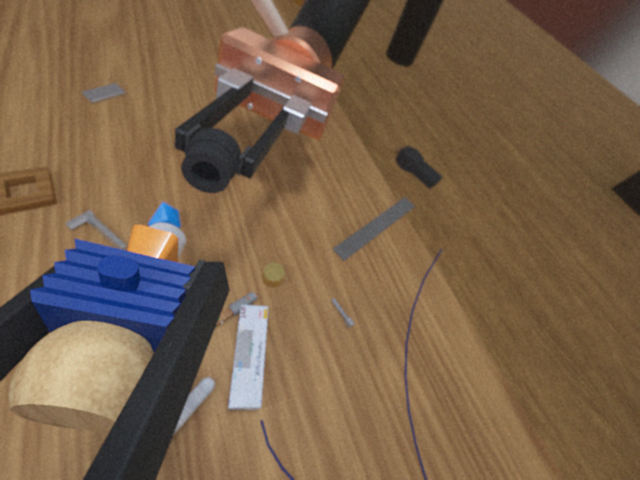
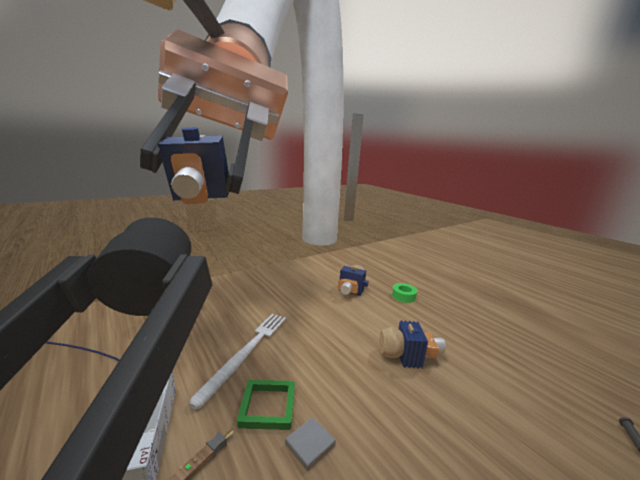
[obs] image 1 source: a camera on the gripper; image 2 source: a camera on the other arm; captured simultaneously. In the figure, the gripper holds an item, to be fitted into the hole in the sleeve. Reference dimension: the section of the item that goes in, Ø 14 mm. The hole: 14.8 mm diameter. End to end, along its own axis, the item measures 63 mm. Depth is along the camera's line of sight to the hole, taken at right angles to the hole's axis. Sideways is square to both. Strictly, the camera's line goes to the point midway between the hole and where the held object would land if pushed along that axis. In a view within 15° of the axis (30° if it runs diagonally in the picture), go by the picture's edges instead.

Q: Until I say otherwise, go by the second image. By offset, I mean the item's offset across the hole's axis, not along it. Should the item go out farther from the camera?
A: Yes
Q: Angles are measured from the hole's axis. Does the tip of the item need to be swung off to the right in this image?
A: Yes.
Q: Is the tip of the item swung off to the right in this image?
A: No.
